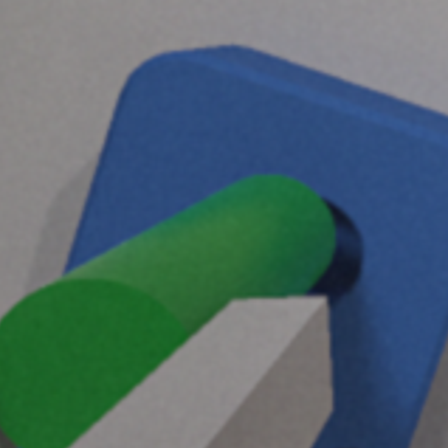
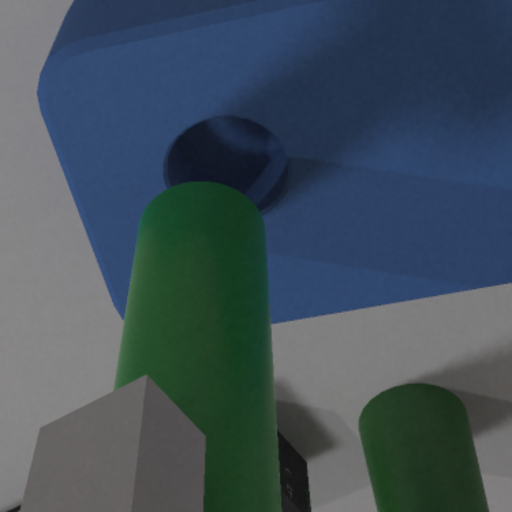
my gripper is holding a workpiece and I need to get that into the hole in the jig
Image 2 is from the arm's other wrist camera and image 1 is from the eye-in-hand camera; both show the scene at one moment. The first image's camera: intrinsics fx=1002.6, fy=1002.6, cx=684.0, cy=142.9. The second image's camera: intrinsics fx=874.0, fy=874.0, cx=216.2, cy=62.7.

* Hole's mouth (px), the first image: [300, 254]
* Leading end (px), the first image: [270, 236]
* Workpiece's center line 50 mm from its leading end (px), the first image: [119, 356]
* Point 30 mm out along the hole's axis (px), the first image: [238, 313]
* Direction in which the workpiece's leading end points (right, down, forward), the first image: [-0.12, -0.13, 0.98]
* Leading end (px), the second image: [202, 234]
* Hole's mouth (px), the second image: [227, 171]
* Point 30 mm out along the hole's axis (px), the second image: [226, 311]
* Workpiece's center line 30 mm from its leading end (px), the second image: [193, 401]
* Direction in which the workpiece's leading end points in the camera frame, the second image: [0.02, -0.44, 0.90]
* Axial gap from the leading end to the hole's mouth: 10 mm
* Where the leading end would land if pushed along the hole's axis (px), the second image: [204, 194]
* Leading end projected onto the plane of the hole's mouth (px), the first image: [288, 221]

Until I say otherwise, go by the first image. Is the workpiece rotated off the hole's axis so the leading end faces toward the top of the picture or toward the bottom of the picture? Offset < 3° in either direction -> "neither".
neither

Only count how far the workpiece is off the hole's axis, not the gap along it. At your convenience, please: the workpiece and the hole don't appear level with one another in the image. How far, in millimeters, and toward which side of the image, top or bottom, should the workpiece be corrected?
Toward the bottom, 5 mm

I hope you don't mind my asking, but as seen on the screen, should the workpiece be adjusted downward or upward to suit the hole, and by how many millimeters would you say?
Downward, 5 mm

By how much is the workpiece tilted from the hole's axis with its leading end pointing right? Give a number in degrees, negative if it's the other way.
0.0

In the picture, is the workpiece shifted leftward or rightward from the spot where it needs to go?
It's shifted leftward.

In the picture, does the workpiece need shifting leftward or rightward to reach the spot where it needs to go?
It needs shifting rightward.

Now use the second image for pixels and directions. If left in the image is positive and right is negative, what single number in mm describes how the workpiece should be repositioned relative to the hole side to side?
-3 mm

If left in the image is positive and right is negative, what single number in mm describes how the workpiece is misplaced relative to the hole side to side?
+3 mm
